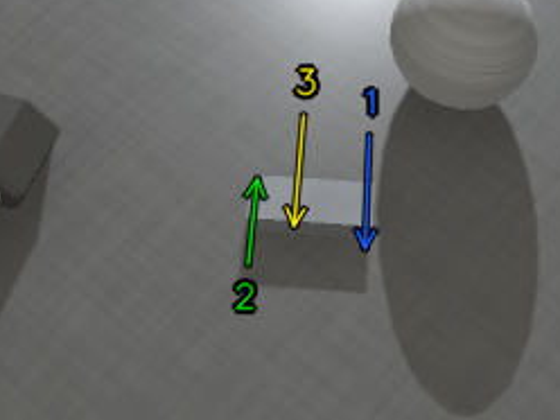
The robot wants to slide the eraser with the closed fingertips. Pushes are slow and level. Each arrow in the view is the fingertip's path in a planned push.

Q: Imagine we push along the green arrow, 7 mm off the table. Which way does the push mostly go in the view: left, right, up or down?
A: up

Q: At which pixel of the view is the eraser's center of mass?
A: (310, 206)

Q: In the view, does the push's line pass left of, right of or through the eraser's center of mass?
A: Left of it

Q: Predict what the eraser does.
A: It slides, and turns clockwise by about 40° (seen from above).
